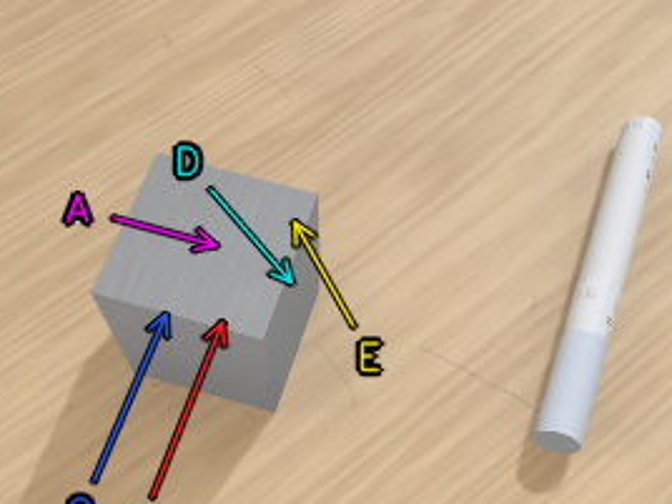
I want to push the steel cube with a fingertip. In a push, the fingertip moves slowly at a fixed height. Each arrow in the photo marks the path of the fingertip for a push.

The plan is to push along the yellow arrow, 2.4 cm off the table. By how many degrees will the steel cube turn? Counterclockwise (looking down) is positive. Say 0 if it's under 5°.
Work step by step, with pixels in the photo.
The push goes from (353, 326) to (295, 223).
In the photo, it goes mostly up.
The center of mass is at (219, 289). Projected to the push's height, it's at (220, 294).
The push's line passes right of the center of mass.
Pushing up, right of the center of mass, turns it counterclockwise.
Answer: 30
